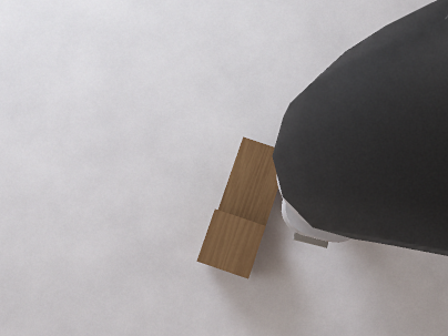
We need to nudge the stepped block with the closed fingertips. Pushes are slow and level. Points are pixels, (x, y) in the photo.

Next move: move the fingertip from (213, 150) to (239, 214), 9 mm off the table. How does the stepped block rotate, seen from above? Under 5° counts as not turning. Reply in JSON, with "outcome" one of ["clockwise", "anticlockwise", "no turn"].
{"outcome": "clockwise"}
